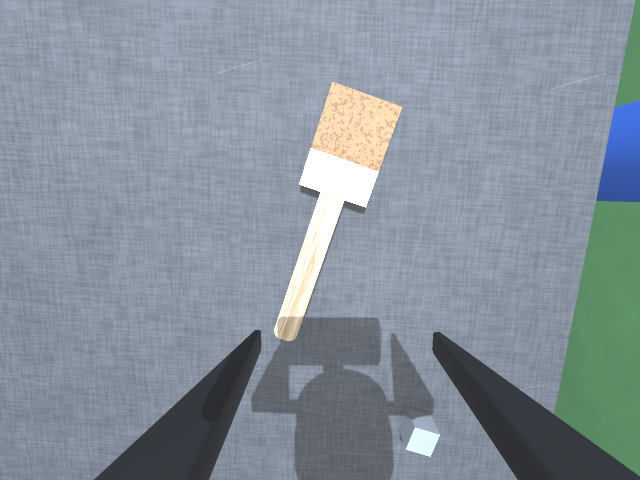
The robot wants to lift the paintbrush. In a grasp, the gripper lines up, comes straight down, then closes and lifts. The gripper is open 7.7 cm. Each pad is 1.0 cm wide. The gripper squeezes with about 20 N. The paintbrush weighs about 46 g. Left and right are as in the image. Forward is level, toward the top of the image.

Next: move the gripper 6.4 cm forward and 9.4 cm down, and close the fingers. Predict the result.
It's held firmly, and lifts cleanly.

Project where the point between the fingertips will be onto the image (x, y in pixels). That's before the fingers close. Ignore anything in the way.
(338, 195)

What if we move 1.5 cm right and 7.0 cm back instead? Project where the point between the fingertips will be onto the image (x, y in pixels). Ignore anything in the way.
(375, 474)

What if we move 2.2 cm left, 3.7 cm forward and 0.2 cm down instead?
(296, 259)

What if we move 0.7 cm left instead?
(331, 340)

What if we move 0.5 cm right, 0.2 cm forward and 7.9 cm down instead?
(345, 283)

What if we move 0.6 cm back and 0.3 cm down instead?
(345, 348)

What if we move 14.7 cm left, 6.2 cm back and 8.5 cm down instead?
(148, 358)

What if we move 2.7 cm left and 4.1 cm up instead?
(270, 404)

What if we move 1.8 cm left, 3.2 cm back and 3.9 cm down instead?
(311, 357)
